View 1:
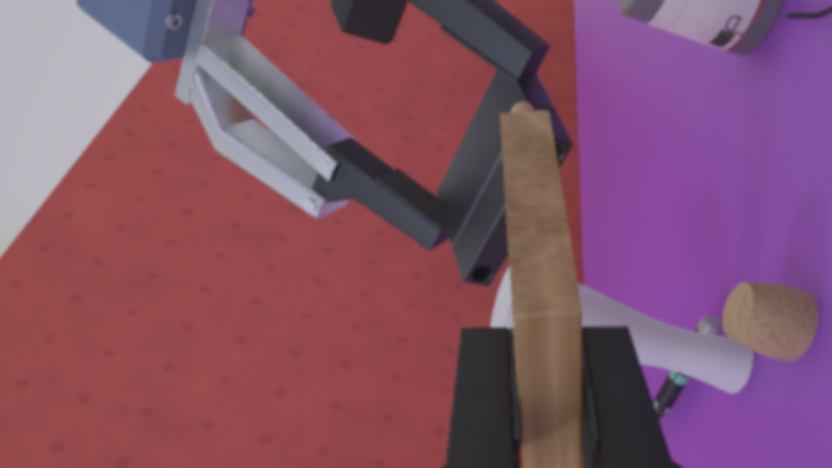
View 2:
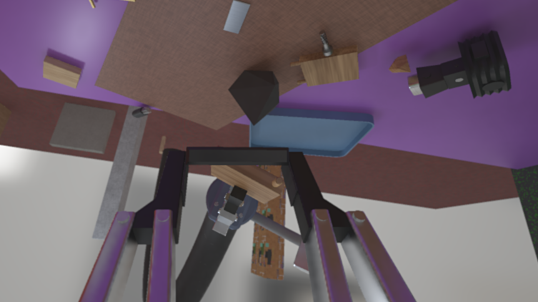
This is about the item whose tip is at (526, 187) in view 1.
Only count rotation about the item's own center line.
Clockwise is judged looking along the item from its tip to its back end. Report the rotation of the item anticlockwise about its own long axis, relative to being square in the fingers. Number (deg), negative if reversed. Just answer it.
-4.3
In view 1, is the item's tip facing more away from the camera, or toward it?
away
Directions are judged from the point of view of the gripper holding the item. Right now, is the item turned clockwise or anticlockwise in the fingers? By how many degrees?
4.3° anticlockwise
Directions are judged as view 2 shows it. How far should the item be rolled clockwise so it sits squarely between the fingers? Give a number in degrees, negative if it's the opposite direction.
-4.3
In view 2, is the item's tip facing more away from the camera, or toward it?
toward
